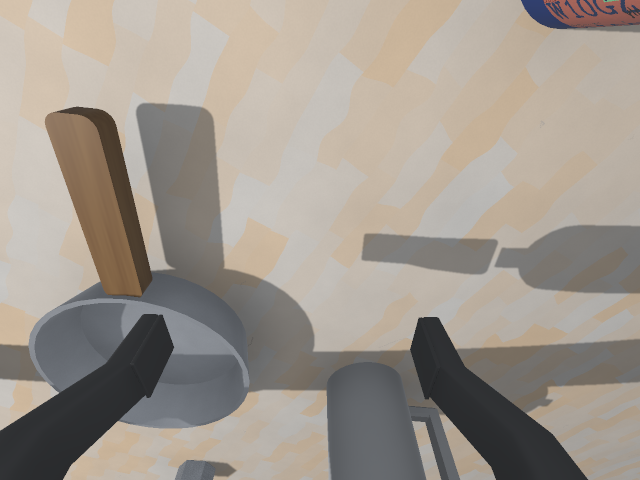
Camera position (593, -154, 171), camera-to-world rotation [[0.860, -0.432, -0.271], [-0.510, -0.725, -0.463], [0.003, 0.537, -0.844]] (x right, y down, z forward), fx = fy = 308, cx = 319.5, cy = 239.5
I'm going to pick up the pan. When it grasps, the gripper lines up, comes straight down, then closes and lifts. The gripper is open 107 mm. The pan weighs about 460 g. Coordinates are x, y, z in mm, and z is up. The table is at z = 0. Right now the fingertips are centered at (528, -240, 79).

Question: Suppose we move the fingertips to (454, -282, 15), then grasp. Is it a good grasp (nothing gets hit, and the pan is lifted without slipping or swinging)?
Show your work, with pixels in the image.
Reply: Open fingertips: (174, 331) and (319, 333)
Their height above the table: 15 mm
Way in: clear.
The fingers overlap it by 21 mm from their tips.
Width at the pads: 15 mm
Once gripped, the pads press on it about 10° from head-on.
Weight: about 460 g
Center of mass: (158, 340), 67 mm horizontally from the middle of where it's gripped
That's more twist than the pads can resist.
Answer: No

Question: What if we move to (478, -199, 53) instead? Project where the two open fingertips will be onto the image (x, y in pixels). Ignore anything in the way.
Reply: (55, 275) and (274, 278)

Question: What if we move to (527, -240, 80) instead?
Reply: (166, 333) and (413, 336)

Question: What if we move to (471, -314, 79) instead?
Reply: (190, 438) and (369, 439)

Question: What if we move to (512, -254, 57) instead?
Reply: (183, 326) and (384, 327)

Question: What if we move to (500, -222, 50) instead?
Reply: (126, 285) and (335, 287)

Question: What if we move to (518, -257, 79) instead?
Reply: (181, 360) and (407, 362)

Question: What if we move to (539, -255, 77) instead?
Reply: (212, 339) and (447, 341)

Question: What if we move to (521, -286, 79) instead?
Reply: (225, 388) and (434, 390)
